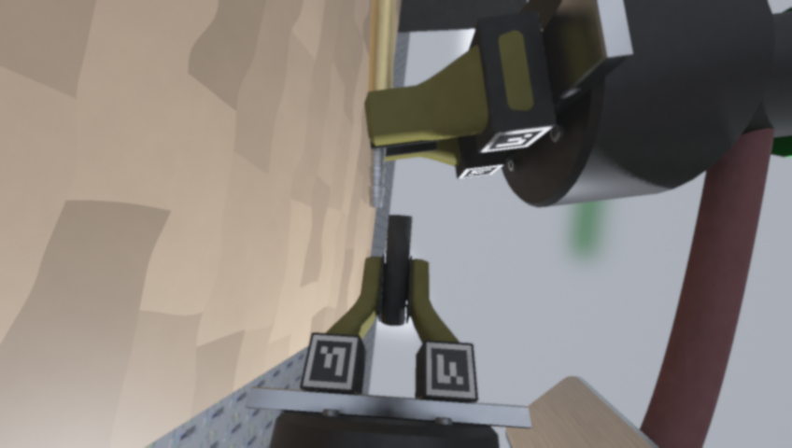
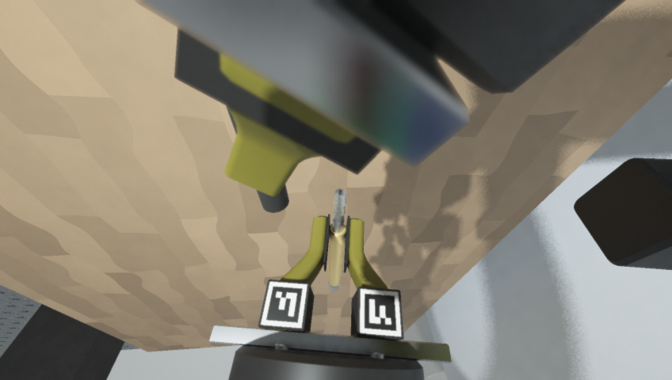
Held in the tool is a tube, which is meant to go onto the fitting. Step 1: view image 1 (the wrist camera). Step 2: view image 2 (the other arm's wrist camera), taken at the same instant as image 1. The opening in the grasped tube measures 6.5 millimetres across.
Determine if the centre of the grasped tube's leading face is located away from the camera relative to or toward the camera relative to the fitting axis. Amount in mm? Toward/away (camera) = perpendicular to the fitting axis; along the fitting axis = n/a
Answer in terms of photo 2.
toward, 2.9 mm

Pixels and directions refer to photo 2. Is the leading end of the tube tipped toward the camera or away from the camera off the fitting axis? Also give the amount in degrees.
toward, 2.7 deg
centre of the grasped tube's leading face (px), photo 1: x=400, y=215
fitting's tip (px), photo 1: x=375, y=206
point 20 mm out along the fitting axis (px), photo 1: x=373, y=261
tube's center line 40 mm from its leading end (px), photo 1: x=394, y=302
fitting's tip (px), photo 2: x=340, y=192
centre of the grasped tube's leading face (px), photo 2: x=275, y=202
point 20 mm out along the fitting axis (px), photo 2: x=343, y=158
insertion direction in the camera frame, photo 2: [-0.03, 0.66, 0.75]
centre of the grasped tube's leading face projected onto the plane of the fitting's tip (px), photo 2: x=276, y=203
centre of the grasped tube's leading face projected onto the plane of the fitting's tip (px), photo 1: x=400, y=214
